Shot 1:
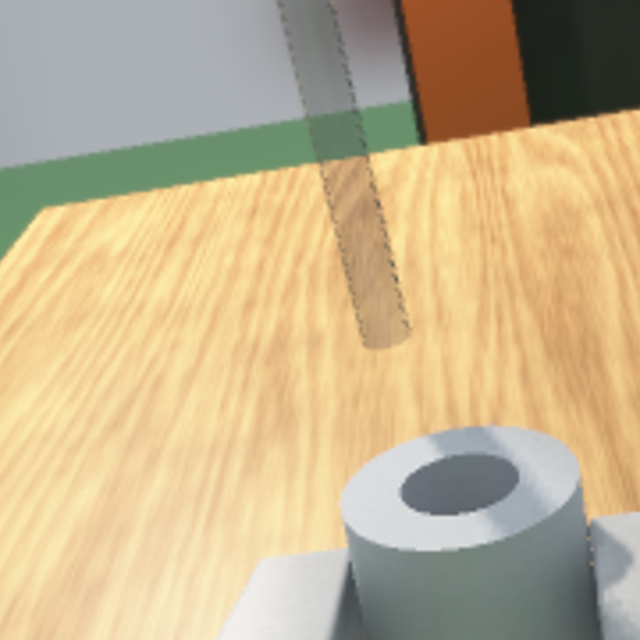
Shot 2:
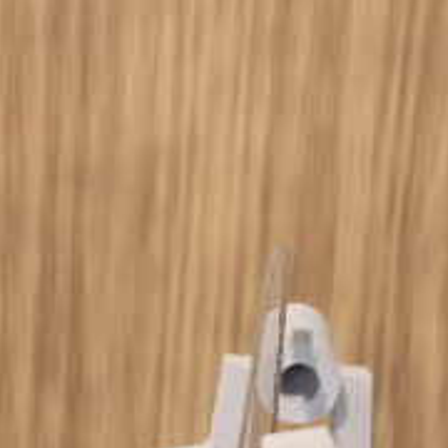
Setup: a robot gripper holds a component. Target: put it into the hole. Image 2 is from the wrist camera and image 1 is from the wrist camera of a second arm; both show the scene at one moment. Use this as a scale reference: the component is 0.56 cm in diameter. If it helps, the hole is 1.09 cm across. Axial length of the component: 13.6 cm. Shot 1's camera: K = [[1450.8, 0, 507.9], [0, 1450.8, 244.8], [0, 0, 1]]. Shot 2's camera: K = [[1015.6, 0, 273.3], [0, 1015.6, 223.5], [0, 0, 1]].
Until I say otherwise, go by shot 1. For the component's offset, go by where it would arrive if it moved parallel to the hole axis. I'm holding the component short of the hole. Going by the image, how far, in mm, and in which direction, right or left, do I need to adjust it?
5 mm, right
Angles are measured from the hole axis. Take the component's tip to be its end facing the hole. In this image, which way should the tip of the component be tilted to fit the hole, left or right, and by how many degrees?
Left, 2.9 degrees
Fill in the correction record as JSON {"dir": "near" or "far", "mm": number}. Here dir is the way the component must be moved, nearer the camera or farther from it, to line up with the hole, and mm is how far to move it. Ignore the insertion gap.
{"dir": "near", "mm": 34}
